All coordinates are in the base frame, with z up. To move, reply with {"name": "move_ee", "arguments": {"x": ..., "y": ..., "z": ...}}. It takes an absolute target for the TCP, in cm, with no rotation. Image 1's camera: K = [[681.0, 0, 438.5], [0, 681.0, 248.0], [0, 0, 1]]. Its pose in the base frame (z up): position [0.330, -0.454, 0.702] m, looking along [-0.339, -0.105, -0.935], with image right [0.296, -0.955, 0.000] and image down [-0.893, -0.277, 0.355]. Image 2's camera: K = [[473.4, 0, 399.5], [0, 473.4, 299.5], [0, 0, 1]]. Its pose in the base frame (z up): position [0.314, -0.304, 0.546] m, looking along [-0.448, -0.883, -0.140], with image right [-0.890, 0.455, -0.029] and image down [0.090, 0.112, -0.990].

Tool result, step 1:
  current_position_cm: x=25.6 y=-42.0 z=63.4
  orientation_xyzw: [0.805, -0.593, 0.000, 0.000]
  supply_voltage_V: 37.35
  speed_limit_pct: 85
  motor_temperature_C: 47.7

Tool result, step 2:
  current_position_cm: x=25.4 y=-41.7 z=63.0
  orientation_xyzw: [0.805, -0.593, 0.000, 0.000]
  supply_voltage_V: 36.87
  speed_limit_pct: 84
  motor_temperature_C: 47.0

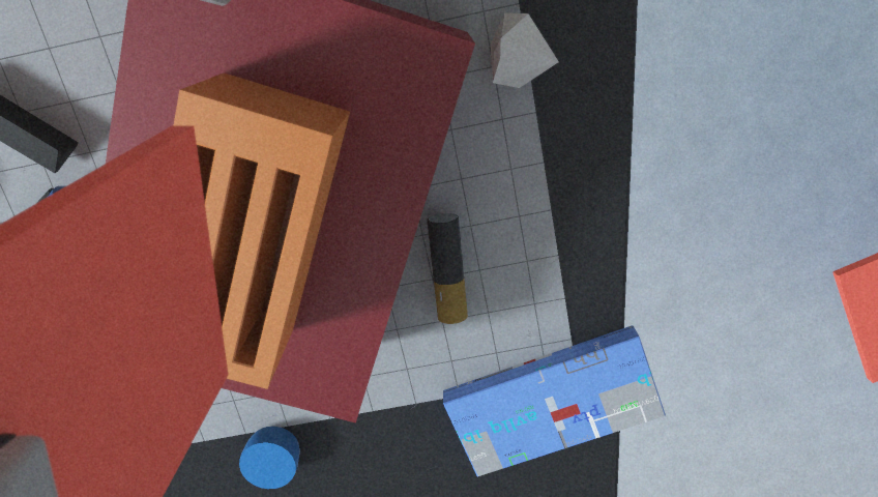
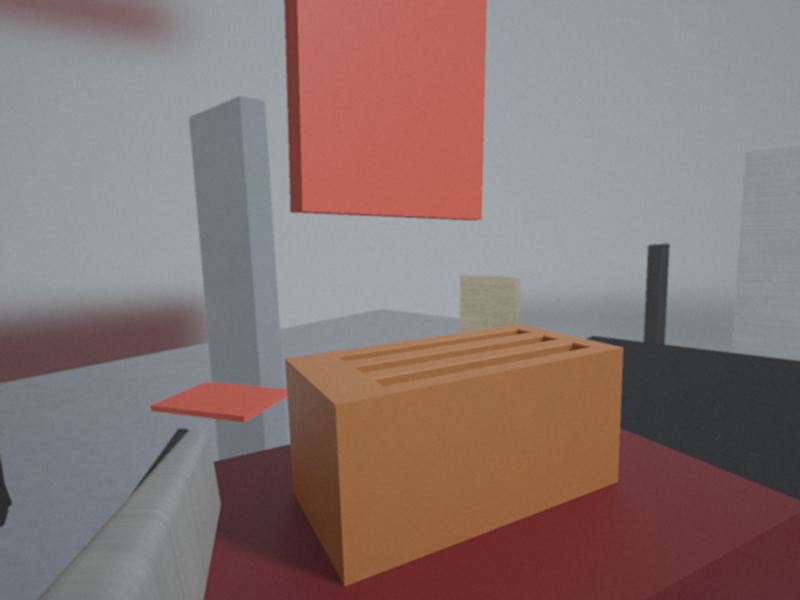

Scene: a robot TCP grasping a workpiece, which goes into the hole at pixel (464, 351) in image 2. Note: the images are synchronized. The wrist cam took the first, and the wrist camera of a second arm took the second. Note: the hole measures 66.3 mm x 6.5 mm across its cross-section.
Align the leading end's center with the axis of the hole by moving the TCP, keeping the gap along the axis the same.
{"name": "move_ee", "arguments": {"x": 23.6, "y": -41.4, "z": 63.0}}

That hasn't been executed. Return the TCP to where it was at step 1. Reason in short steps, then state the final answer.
Now at x=25.4 y=-41.7 z=63.0
Move by x=0.2 y=-0.3 z=0.4
x: 25.4 + 0.2 = 25.6
y: -41.7 - 0.3 = -42.0
z: 63.0 + 0.4 = 63.4
Final answer: {"name": "move_ee", "arguments": {"x": 25.6, "y": -42.0, "z": 63.4}}
